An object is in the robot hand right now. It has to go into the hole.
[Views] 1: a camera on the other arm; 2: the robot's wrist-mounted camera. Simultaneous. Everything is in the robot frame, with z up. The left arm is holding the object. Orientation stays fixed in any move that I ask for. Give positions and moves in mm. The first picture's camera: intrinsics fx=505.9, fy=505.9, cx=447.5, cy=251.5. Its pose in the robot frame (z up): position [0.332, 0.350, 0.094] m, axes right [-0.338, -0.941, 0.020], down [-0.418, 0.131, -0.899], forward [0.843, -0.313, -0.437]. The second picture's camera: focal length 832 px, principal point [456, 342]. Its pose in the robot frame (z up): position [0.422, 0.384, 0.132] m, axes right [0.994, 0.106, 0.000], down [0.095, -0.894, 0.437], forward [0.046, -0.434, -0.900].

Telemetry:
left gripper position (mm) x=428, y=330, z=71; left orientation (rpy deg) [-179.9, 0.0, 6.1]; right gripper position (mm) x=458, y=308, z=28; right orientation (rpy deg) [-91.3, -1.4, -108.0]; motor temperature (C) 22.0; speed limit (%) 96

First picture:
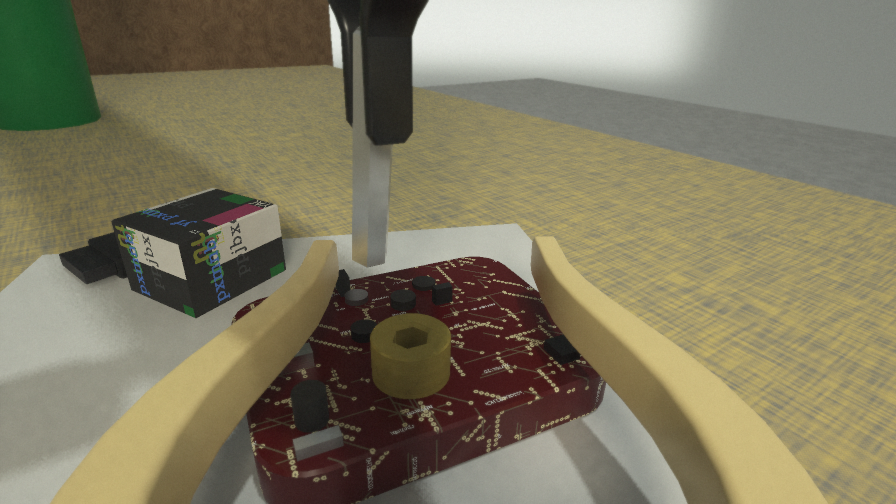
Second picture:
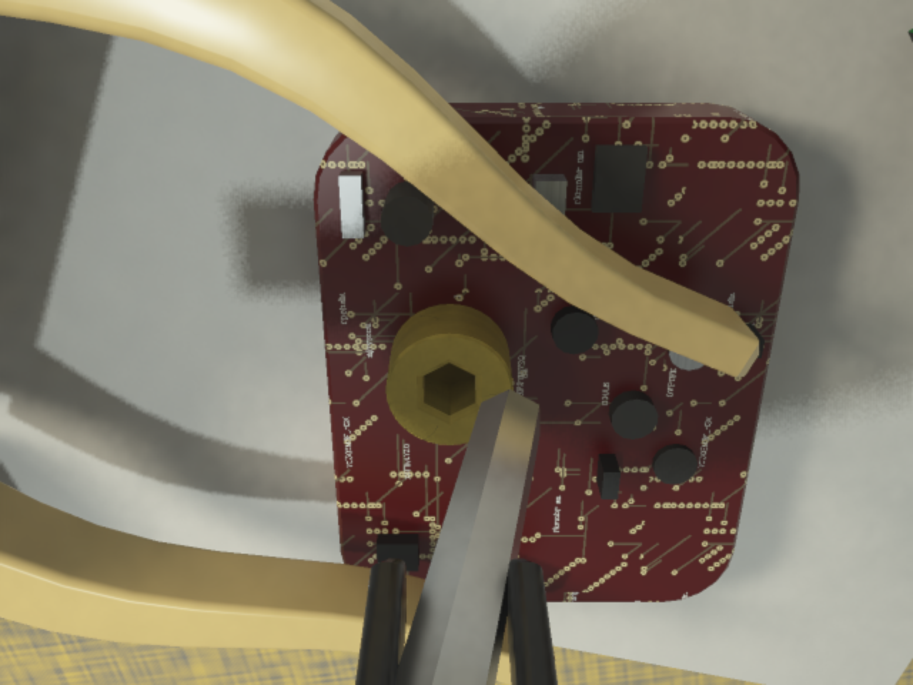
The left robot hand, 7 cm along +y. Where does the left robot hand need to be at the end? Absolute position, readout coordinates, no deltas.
x=428, y=400, z=71
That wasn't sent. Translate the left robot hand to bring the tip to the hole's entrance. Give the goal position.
x=421, y=323, z=53
